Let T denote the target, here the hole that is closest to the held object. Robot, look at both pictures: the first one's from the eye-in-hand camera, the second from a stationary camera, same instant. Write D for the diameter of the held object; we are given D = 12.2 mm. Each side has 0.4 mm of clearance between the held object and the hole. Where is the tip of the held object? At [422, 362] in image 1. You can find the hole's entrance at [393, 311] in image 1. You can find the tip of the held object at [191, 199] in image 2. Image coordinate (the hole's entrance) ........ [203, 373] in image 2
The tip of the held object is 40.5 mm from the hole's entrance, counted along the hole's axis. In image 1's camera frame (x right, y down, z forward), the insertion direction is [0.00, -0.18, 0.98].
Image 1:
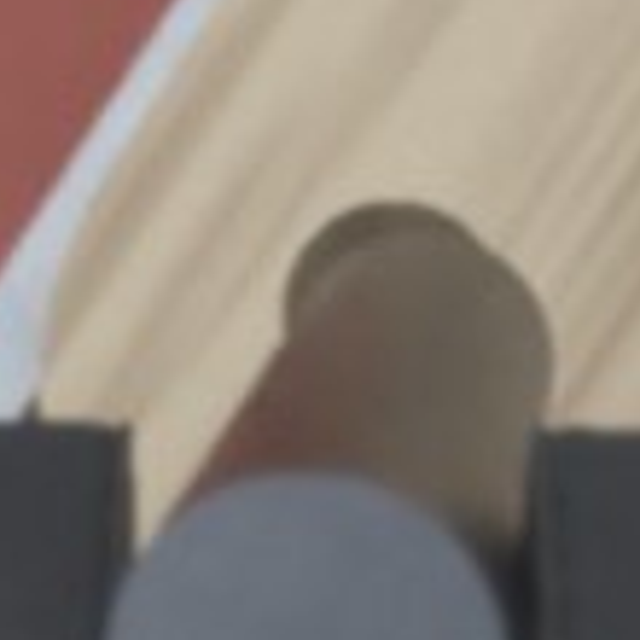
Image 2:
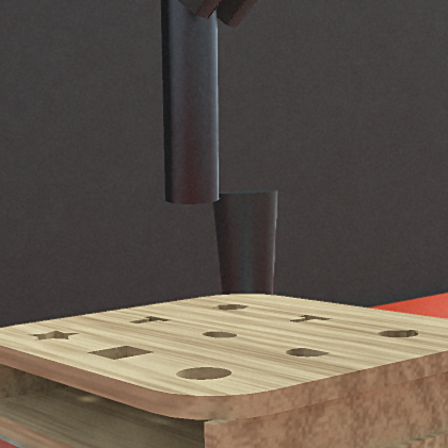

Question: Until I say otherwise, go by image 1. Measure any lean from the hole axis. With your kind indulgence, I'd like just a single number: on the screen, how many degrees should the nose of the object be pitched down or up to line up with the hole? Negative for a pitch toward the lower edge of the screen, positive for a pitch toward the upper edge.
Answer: -3°

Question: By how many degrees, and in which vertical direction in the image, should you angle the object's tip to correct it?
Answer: 3° down

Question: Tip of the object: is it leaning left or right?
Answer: Right.

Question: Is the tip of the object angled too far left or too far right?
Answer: Too far right

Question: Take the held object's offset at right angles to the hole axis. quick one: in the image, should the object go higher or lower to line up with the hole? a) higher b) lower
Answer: b
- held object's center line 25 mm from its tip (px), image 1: [384, 463]
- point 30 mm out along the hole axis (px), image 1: [416, 367]
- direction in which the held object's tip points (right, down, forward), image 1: [0.11, -0.23, 0.97]
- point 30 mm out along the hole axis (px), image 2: [199, 245]
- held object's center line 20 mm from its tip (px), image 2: [190, 110]
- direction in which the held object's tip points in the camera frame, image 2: [0.04, 0.97, 0.25]
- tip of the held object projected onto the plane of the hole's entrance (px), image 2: [197, 373]
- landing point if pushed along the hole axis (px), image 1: [390, 287]

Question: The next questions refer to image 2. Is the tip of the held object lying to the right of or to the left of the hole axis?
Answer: left

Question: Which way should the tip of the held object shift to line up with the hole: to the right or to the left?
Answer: right

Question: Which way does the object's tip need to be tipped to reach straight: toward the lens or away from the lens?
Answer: Toward the lens, by 7°.

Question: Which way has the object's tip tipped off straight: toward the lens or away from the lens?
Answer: Away from the lens, by 7°.
